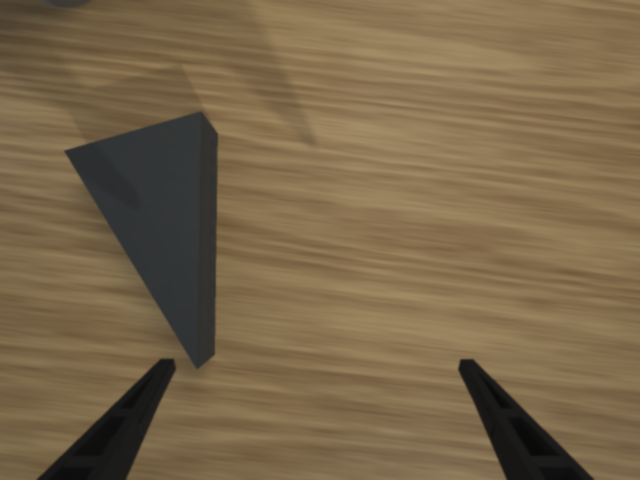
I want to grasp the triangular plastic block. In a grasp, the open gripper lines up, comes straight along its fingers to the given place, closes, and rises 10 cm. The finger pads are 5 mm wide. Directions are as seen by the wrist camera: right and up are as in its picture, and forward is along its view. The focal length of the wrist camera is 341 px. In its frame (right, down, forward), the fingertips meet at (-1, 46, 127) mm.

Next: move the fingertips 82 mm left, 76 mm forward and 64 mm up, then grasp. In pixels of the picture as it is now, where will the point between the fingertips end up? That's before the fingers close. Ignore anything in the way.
(180, 210)

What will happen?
It's held firmly, and lifts cleanly.
